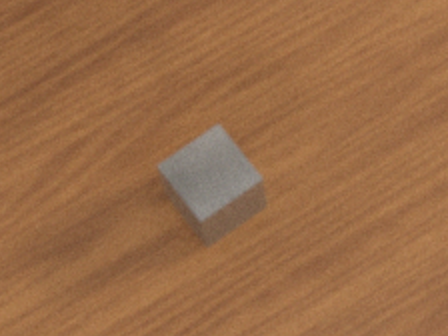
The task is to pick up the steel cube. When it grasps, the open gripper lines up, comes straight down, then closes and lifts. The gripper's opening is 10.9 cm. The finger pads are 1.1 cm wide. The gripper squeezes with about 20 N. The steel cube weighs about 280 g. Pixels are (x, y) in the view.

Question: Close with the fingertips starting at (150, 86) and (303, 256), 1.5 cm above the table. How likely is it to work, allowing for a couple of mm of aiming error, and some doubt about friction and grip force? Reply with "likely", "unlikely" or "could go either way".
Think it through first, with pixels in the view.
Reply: Way in: clear.
The fingers overlap it by 1.8 cm from their tips.
Width at the pads: 3.3 cm
Once gripped, the pads press on it head-on.
Weight: about 280 g
Center of mass: (213, 186), 0.9 cm horizontally from the middle of where it's gripped
The pads can hold that.
Answer: likely
